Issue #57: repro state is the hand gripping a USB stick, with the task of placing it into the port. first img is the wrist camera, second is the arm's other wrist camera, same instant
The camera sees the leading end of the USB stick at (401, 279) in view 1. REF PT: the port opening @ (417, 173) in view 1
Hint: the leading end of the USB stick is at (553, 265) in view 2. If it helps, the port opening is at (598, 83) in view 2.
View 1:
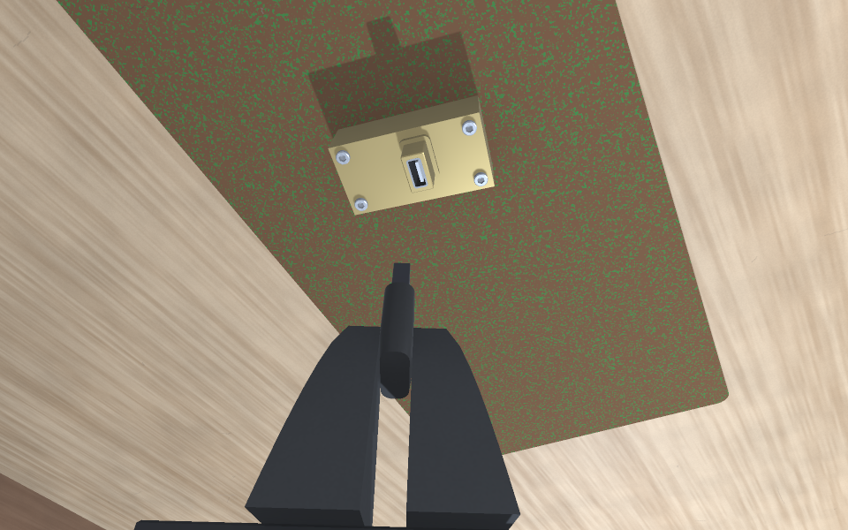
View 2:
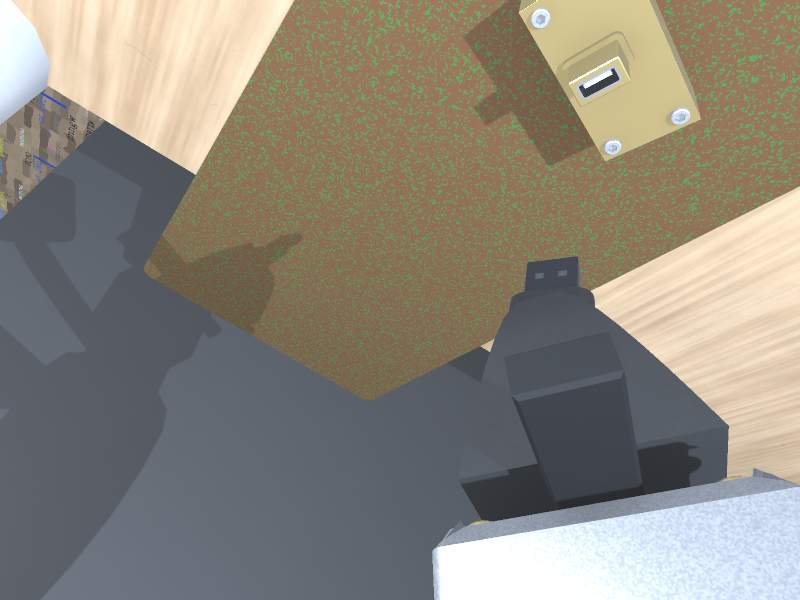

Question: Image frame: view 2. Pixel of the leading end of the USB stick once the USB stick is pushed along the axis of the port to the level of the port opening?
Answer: (564, 85)

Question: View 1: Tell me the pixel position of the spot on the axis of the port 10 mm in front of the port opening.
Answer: (415, 184)

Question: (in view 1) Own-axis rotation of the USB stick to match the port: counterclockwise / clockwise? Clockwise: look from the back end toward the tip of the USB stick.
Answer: counterclockwise

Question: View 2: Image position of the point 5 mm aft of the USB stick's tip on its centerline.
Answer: (552, 279)

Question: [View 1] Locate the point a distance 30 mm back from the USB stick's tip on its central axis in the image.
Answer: (395, 360)

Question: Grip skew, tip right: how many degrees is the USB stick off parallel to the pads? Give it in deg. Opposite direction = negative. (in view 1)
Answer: 0

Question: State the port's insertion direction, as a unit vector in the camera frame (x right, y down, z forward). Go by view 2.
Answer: [0.22, -0.75, 0.63]

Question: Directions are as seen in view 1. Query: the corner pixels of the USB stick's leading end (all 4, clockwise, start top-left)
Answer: (393, 262), (410, 262), (409, 296), (393, 295)

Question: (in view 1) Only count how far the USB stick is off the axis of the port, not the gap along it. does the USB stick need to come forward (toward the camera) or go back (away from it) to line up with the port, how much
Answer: back, 11.4 mm

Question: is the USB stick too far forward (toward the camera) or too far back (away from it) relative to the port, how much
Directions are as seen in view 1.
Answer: too far forward, 11.4 mm

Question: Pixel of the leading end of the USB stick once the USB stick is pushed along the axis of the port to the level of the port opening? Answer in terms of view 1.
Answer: (423, 149)

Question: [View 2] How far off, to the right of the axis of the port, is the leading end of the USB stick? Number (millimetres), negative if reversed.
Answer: -11.4

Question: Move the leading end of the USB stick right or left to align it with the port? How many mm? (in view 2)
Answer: right, 11.4 mm
